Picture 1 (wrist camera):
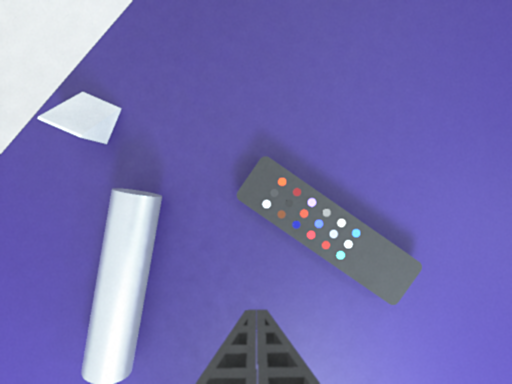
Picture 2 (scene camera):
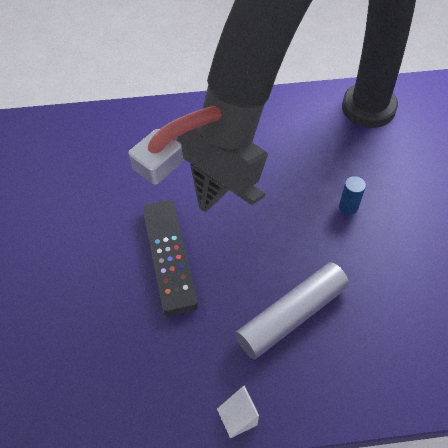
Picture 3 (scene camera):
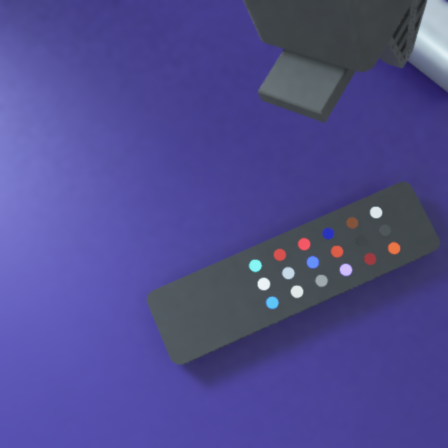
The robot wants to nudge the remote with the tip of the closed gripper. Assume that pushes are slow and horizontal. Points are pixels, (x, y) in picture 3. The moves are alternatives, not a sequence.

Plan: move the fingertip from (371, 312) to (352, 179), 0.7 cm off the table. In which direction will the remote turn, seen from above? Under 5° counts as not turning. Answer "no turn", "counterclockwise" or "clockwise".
counterclockwise

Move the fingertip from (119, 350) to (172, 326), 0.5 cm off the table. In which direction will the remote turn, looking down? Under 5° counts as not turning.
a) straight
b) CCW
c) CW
a

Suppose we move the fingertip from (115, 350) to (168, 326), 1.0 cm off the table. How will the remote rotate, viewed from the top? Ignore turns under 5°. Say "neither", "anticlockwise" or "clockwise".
neither

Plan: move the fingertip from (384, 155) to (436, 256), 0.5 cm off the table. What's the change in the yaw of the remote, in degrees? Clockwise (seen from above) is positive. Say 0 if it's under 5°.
26

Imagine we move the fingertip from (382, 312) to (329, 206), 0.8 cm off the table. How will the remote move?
It slides, and turns counterclockwise by about 35° (seen from above).

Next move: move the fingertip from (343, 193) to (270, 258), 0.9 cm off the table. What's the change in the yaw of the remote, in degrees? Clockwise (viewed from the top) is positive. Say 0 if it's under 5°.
0

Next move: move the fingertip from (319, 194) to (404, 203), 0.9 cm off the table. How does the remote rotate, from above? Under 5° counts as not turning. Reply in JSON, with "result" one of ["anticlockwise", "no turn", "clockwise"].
{"result": "clockwise"}

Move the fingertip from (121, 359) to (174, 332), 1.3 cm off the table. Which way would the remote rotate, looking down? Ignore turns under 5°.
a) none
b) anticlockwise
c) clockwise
a

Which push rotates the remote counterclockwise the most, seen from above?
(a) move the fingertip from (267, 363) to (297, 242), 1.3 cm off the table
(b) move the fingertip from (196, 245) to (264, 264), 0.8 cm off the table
(b)
